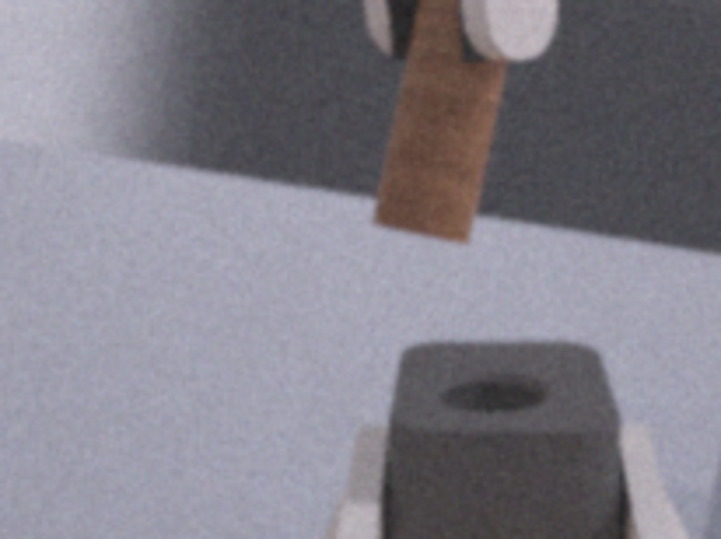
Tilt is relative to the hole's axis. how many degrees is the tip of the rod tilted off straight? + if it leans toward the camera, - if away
+11°

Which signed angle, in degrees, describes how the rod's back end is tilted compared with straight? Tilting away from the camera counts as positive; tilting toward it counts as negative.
+11°

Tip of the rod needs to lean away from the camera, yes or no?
Yes

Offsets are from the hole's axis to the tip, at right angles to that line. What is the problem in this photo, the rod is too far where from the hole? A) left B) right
A

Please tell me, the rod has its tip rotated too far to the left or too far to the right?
Too far to the left.

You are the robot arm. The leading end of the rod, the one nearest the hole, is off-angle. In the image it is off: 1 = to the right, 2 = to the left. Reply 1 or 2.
2

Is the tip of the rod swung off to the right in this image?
No.

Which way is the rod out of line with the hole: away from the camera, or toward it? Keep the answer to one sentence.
It is out of line toward the camera.

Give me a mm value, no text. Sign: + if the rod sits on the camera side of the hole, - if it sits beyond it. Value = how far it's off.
7.3
